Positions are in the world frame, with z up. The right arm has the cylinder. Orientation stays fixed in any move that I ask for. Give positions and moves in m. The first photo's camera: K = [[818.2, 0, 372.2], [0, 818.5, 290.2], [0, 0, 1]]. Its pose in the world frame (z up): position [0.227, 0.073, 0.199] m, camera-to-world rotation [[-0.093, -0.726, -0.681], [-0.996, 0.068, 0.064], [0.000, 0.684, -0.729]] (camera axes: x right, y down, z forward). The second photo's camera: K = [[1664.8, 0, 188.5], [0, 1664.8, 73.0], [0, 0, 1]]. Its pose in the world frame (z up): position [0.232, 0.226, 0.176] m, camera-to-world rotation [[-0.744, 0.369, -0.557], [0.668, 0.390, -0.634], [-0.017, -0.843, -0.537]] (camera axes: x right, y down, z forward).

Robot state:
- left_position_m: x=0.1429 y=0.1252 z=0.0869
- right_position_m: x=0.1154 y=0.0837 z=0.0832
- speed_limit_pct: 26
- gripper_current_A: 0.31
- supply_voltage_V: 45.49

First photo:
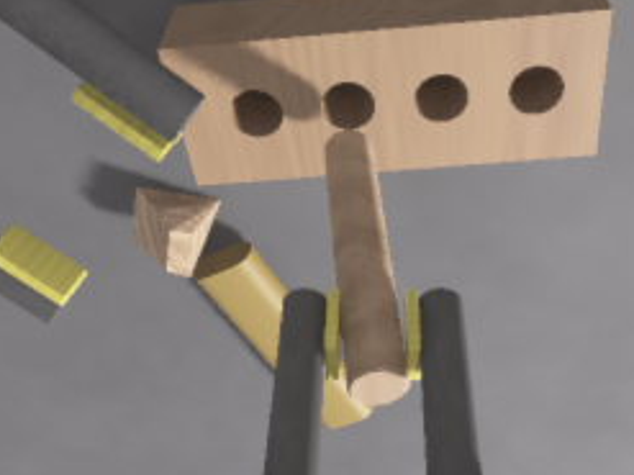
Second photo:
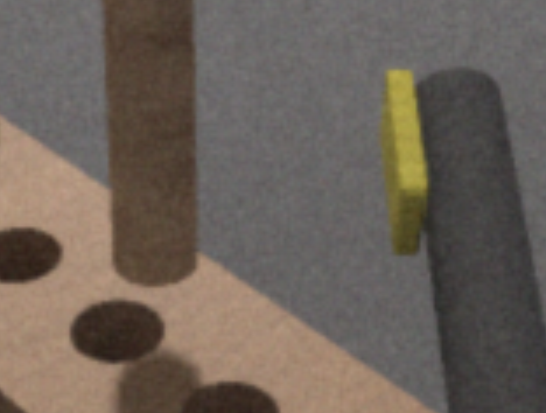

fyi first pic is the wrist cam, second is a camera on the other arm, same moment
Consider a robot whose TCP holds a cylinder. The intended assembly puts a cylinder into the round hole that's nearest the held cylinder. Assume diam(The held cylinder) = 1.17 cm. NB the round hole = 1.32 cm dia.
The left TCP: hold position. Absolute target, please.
x=0.1429 y=0.1252 z=0.0869

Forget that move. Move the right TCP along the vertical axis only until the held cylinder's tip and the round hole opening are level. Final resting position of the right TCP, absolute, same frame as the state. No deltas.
x=0.1154 y=0.0837 z=0.0753
